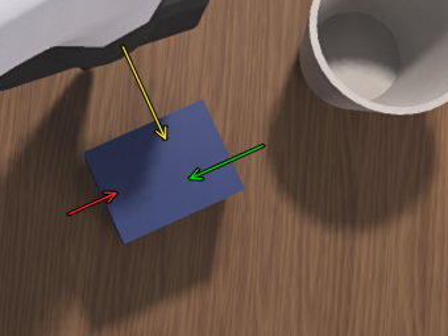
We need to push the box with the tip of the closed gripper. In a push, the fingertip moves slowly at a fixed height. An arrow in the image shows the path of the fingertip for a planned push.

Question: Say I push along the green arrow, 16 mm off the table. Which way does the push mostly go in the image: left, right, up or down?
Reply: left

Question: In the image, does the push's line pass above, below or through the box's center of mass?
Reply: Below it

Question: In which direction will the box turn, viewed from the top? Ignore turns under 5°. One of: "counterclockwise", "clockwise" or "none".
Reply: clockwise
